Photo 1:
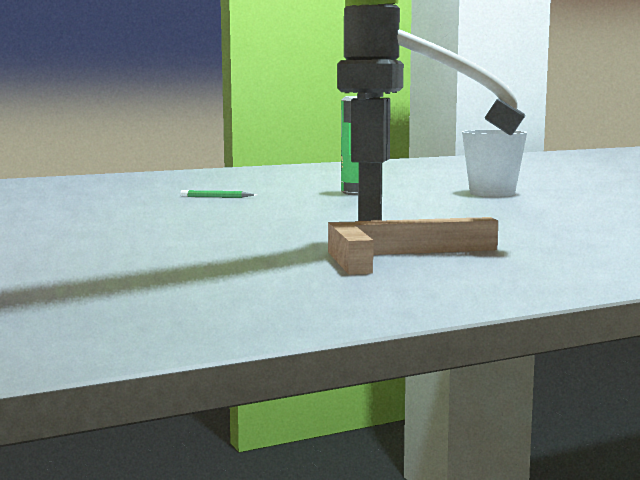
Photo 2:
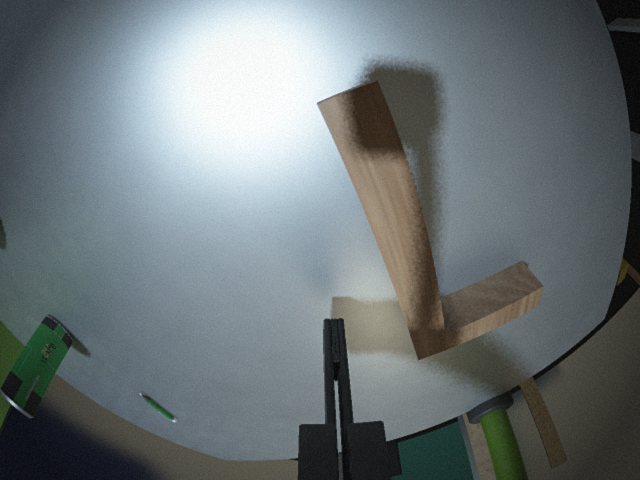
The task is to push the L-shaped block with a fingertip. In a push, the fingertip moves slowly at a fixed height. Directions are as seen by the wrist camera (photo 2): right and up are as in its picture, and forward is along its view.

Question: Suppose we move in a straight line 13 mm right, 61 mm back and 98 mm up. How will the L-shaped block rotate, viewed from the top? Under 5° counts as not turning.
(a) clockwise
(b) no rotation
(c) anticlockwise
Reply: a

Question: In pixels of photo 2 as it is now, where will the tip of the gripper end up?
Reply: (379, 111)

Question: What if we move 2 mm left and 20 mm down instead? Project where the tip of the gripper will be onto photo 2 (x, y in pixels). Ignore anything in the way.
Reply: (328, 360)

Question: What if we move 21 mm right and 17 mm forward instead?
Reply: (363, 320)
